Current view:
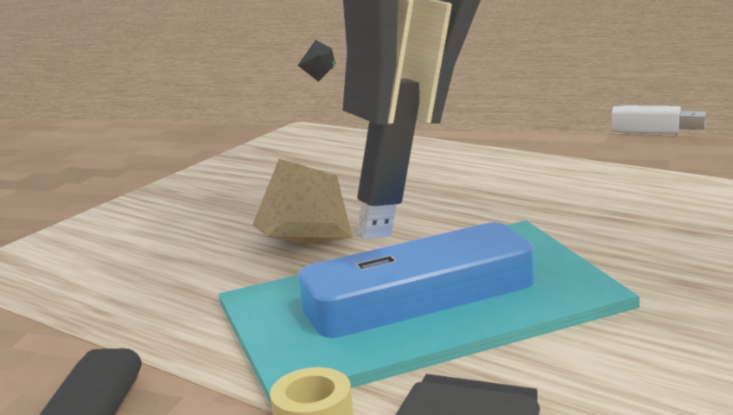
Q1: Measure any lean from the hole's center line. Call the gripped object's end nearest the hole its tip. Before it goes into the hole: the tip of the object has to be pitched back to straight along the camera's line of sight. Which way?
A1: Away from the lens
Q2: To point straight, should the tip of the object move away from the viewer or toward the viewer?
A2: away
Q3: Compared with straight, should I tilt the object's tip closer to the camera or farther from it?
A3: Farther from the camera.
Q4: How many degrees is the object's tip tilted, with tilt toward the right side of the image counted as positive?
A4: -14°
